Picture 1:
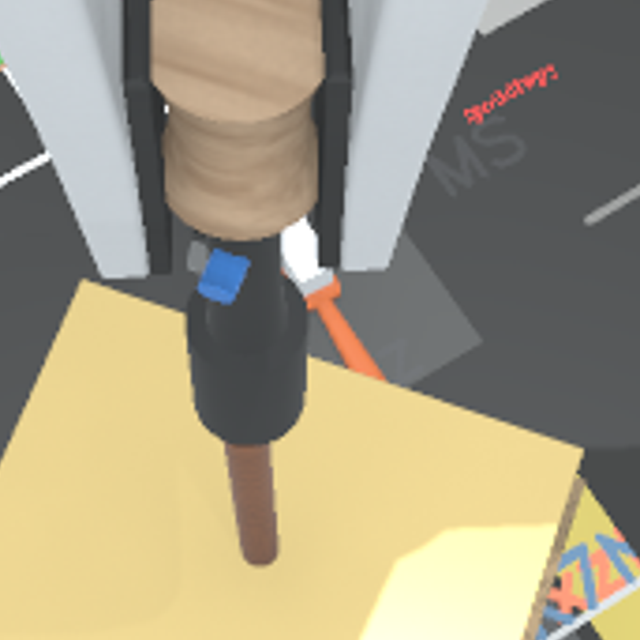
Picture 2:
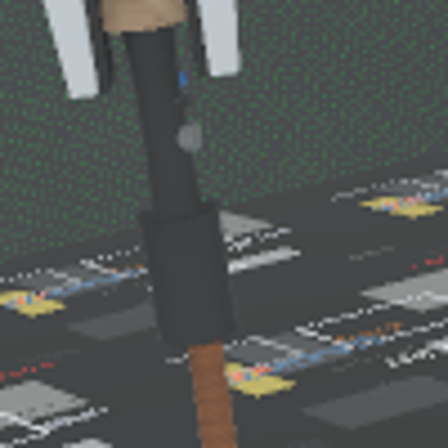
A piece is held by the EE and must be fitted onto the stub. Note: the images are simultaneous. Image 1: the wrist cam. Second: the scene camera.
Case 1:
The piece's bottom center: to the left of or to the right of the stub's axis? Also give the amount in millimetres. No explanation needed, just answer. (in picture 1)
0.9 mm right
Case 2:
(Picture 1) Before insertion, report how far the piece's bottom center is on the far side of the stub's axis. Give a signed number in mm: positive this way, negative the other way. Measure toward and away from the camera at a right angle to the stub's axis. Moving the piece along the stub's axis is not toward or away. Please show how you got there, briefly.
Picture 1: bottom at (249, 395), stub at (245, 426)
Picture 2: bottom at (198, 334), stub at (205, 341)
Let g be the gap along the axis, d the offset away from picture 1's camera, and s the offset to the right in picture 1
s ≈ 0.9 mm
In picture 1 it looks 3.4 mm out along the axis: 0.34 g + 0.94 d - 0.01 s = 3.4
In picture 2 it looks 1.3 mm out along the axis: 0.97 g - 0.25 d - 0.01 s = 1.3
Solving: g = 2.1 mm, d = 2.9 mm
Final answer: 2.9
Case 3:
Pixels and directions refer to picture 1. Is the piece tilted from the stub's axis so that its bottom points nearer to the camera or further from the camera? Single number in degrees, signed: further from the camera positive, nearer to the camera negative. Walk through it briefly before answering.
Bottom at (249, 395)
50 mm back along its center line: (241, 170)
If it were straight, that would be at (227, 193)
The difference has a component of 22.4 px further from the camera
At about 10.24 px/mm, that's 22.4 / 10.24 = 2.2 mm
Its back end leans asin(2.2 / 50) = 3° that way, so its bottom points nearer to the camera
Final answer: -3
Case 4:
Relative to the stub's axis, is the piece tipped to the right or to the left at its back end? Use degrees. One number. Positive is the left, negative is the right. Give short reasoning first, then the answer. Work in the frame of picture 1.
Bottom at (249, 395)
50 mm back along its center line: (241, 170)
If it were straight, that would be at (227, 193)
The difference has a component of 16.6 px to the right
At about 11.39 px/mm, that's 16.6 / 11.39 = 1.5 mm
Its back end leans asin(1.5 / 50) = 2° that way, so its bottom points to the left
Final answer: -2
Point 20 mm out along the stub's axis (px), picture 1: (237, 362)
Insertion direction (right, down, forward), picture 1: [-0.01, 0.33, 0.94]
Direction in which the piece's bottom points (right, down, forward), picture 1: [-0.03, 0.38, 0.93]
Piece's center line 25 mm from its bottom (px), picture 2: (173, 181)
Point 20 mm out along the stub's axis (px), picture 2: (188, 218)
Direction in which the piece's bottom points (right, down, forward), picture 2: [0.16, 0.98, 0.12]
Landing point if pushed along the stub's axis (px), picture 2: (200, 347)
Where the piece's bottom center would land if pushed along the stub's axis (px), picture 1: (250, 401)
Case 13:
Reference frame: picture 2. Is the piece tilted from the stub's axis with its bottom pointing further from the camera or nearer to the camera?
Further
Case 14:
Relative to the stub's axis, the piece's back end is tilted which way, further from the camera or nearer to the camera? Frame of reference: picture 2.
Nearer
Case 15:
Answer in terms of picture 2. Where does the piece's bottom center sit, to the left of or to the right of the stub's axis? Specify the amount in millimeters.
0.8 mm left
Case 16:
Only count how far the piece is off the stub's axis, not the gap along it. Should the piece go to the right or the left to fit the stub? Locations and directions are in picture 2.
It should go to the right.
